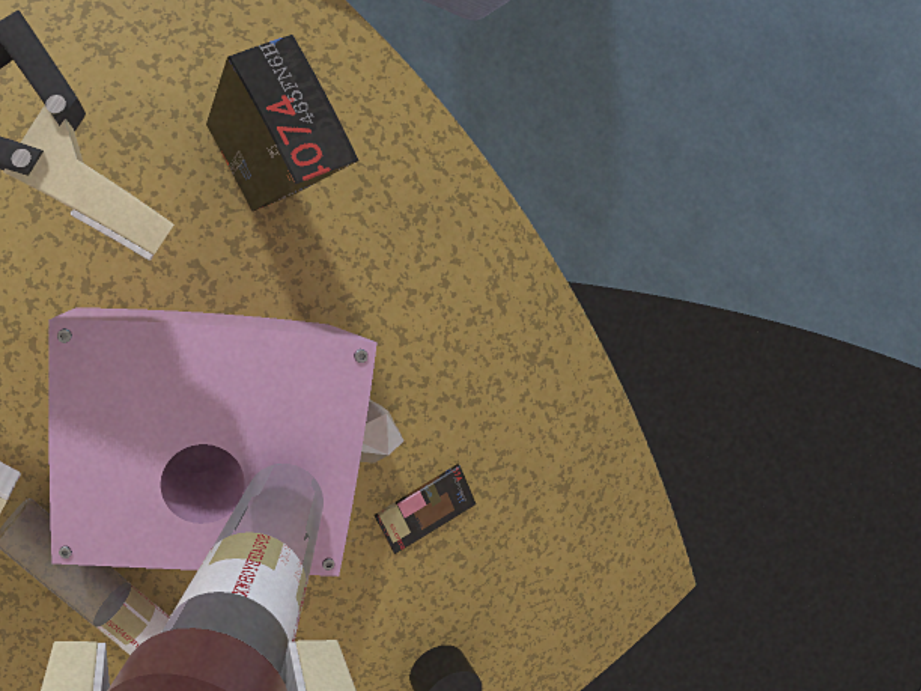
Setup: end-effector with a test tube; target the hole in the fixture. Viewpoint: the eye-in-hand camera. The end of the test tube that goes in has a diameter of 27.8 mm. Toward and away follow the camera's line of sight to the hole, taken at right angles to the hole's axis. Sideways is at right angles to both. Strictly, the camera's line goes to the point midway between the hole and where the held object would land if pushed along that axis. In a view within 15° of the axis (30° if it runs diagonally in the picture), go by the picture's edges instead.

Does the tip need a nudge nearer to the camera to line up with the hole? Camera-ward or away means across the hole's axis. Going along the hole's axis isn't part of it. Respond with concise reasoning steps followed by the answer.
Tip at (284, 500), hole at (202, 484)
Gap along the axis ≈ 8.2 mm
Pushed straight in, it lands at (280, 492)
Its miss has a component of 32.7 px further from the camera
Scale that way ≈ 2.56 px/mm
Offset = 32.7 / 2.56 = 12.8 mm
Answer: yes
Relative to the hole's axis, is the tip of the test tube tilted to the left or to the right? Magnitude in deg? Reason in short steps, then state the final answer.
Tip at (284, 500)
50 mm back along its center line: (262, 557)
If it were straight, that would be at (316, 564)
The difference has a component of 49.1 px to the left
At about 3.52 px/mm, that's 49.1 / 3.52 = 13.9 mm
Its rear end leans asin(13.9 / 50) = 16° that way, so its tip points to the right
Answer: 16° right
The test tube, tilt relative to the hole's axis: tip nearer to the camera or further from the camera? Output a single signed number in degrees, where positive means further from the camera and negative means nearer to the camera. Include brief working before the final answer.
Tip at (284, 500)
50 mm back along its center line: (262, 557)
If it were straight, that would be at (316, 564)
The difference has a component of 19.4 px nearer to the camera
At about 3.1 px/mm, that's 19.4 / 3.1 = 6.3 mm
Its rear end leans asin(6.3 / 50) = 7° that way, so its tip points further from the camera
Answer: +7
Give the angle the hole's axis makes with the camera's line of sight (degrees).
20
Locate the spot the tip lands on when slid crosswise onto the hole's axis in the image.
(204, 492)
